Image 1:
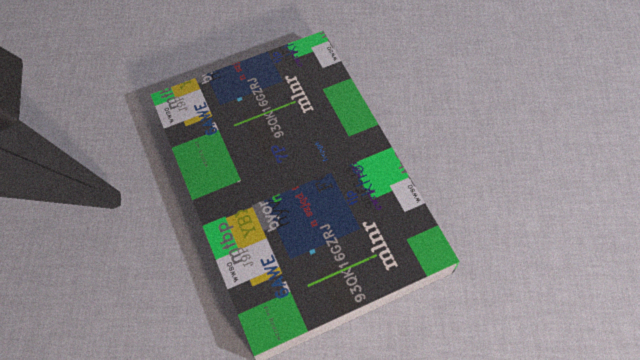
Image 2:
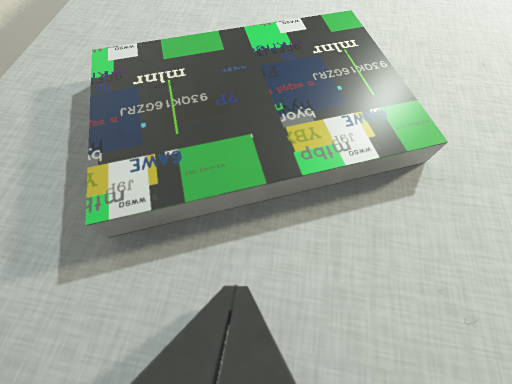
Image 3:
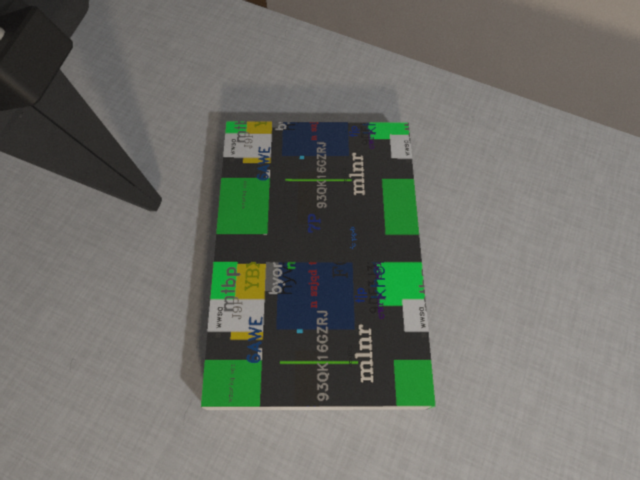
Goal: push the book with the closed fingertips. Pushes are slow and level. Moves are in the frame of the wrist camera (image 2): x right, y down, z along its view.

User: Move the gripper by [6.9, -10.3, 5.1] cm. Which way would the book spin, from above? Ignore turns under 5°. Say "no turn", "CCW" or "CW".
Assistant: CCW

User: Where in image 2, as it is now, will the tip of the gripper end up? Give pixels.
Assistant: [337, 121]
